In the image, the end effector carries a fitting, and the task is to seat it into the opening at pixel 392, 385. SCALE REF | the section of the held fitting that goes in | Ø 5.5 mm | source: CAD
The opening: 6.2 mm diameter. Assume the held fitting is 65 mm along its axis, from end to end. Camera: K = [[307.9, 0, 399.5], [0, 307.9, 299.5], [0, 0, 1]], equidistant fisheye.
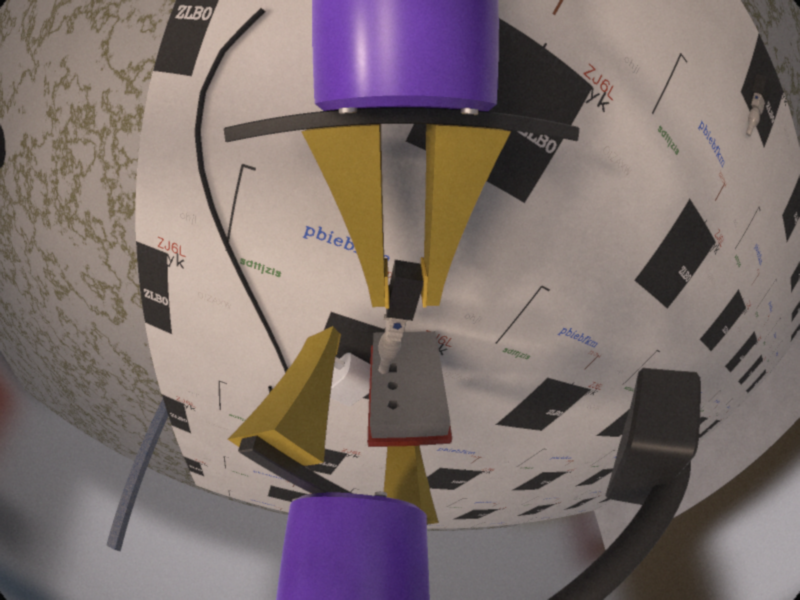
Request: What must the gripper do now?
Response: Swing the fitting's rear end 11.5 degrees left, pivoting on its tip. Move the fitting 4.8 mm right and 1.6 mm to the far side. Then push it straight in.

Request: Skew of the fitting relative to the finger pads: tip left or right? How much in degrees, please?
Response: 11.6 degrees left

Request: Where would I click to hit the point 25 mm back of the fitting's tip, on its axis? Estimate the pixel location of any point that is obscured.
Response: (391, 338)

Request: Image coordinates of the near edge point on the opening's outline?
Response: (392, 389)

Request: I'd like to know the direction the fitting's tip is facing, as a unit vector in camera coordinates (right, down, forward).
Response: [-0.20, 0.79, 0.58]

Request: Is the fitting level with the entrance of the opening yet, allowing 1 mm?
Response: no

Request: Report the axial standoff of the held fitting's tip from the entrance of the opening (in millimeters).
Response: 16.0

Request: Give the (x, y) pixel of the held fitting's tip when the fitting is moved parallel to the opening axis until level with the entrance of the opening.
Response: (384, 387)
